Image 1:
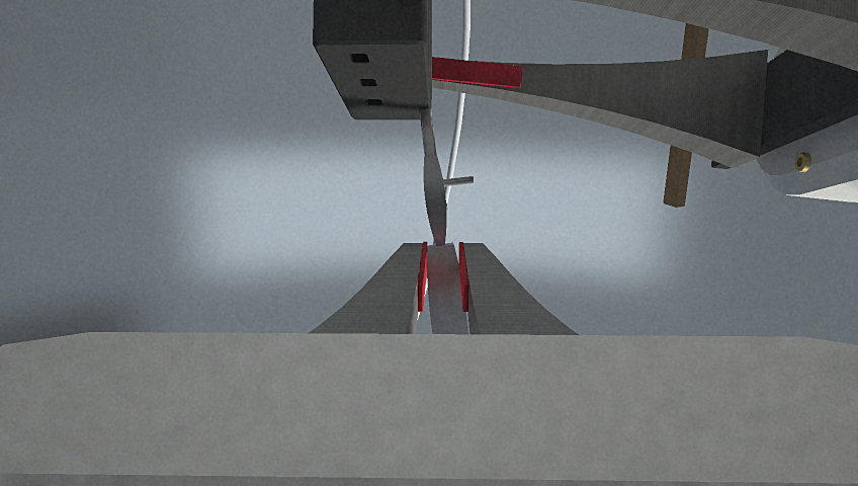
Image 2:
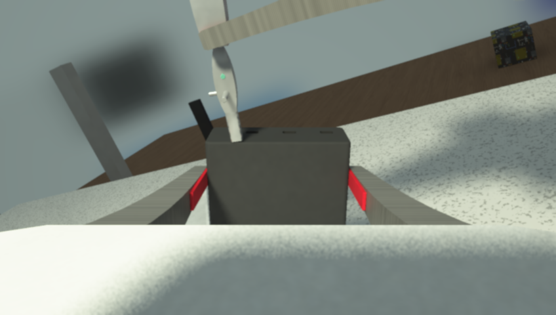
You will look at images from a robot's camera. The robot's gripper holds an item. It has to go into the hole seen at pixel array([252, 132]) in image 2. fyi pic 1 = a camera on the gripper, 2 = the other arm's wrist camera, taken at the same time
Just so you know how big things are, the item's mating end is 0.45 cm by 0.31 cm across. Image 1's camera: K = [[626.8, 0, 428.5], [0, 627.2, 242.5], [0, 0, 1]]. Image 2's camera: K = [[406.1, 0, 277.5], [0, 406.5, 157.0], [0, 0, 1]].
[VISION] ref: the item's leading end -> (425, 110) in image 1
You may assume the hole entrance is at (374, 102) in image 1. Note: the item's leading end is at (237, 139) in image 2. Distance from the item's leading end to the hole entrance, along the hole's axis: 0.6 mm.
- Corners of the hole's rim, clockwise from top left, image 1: (366, 99), (381, 99), (383, 105), (368, 105)
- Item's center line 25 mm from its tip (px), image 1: (436, 207)
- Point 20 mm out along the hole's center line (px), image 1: (373, 181)
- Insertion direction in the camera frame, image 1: [0.01, -1.00, 0.07]
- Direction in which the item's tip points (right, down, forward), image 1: [-0.11, -0.99, -0.07]
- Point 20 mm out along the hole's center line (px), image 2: (251, 82)
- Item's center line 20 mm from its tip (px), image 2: (226, 88)
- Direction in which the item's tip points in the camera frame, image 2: [0.14, 0.89, 0.43]
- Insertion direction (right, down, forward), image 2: [0.00, 0.94, 0.33]
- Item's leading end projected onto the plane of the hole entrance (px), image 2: (237, 141)
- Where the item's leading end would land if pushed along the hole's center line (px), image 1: (425, 108)

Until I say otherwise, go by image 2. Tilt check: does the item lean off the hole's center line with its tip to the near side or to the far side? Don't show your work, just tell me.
Far side

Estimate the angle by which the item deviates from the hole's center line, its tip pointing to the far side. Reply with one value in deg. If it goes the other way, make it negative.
6

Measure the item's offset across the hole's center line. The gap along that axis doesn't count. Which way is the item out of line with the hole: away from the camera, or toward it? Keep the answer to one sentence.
It is out of line toward the camera.

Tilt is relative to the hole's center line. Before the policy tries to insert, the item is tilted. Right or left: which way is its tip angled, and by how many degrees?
Right, 9 degrees

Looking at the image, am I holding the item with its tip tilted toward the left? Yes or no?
No

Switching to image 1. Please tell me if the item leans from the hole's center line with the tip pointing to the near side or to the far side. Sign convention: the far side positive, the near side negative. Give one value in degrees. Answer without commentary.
-8

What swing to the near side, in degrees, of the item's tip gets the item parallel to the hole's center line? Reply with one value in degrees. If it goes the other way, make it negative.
-8
